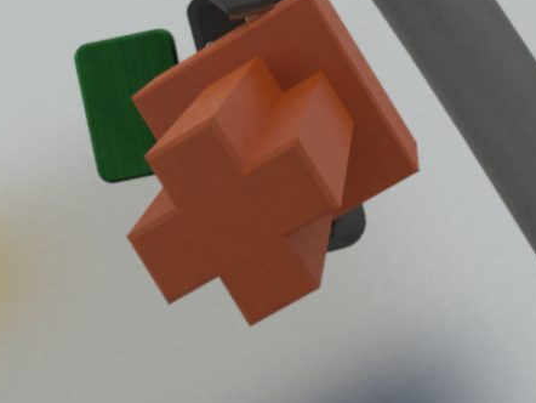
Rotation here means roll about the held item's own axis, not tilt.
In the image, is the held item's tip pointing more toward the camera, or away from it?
Toward
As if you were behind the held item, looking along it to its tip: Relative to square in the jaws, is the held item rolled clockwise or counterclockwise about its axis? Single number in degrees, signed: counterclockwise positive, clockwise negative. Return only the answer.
-17
